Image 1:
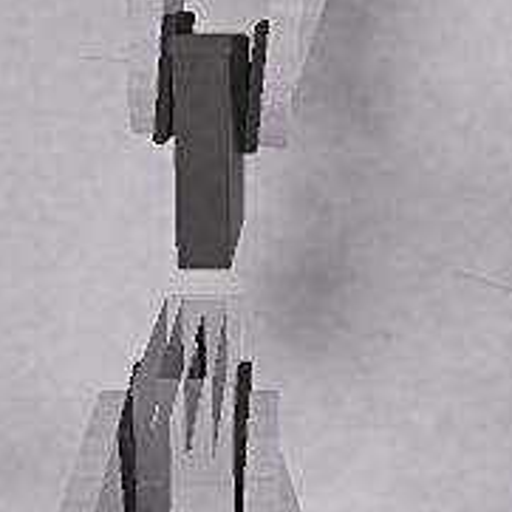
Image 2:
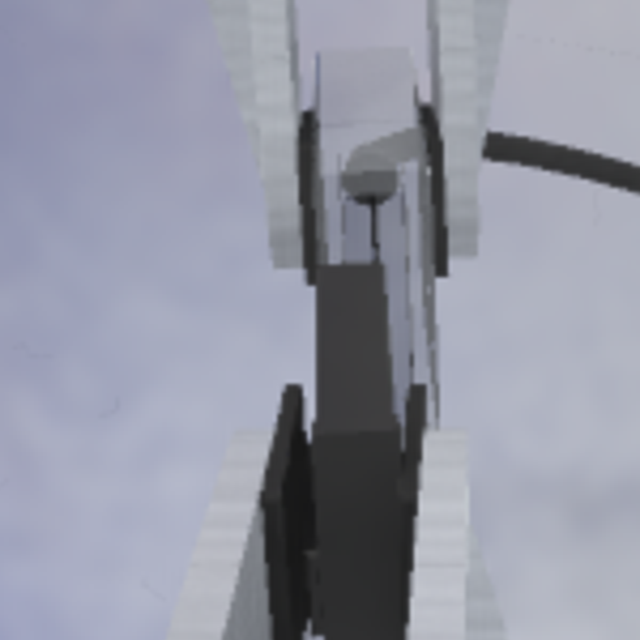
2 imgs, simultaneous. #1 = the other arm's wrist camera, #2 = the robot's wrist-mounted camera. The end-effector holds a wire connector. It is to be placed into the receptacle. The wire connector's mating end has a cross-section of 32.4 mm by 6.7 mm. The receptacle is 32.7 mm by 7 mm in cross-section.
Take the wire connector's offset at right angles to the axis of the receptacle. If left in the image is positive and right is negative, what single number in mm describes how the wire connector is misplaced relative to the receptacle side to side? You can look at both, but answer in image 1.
-2.8 mm
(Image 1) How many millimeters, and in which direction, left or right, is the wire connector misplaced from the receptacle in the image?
2.8 mm, right
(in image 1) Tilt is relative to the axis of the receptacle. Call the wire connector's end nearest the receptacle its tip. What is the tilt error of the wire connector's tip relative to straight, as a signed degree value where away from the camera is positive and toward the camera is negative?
-2°
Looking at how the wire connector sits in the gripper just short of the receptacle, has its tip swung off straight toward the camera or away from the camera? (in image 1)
Its tip has swung 2° toward the camera.
